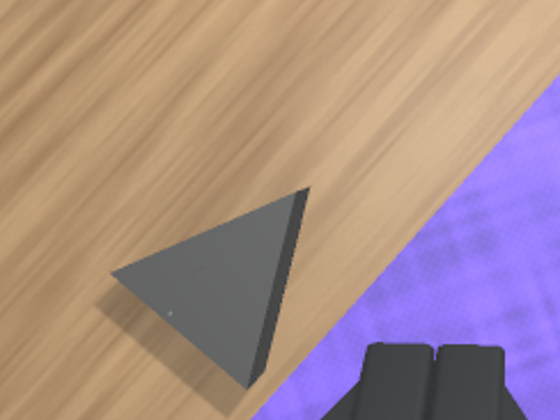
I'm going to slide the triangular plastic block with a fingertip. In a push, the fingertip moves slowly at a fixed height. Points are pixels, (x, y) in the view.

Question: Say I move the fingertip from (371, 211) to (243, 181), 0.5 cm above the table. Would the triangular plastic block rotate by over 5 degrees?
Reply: Yes
